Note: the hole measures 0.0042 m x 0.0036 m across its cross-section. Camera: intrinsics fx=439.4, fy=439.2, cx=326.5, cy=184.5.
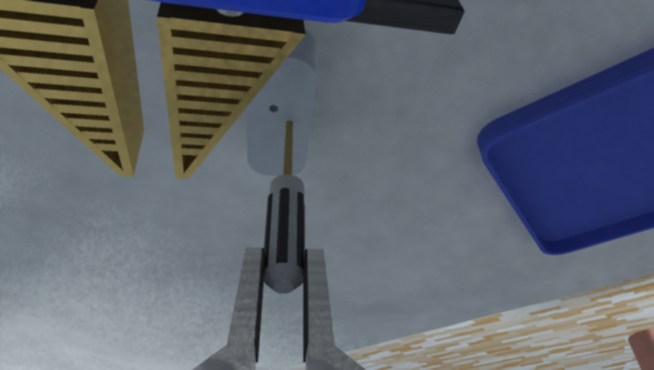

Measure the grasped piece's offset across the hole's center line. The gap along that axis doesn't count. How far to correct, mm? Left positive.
6.9 mm
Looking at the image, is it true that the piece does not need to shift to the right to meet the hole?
Yes
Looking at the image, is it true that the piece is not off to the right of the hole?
No
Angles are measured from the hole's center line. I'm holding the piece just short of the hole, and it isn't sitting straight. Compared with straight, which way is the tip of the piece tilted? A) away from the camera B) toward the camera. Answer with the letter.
A
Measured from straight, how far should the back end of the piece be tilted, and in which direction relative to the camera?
4°, away from the camera
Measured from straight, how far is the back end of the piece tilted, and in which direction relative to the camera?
4°, toward the camera
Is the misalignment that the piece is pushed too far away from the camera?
Yes
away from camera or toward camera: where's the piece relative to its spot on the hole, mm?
away from camera, 6.9 mm
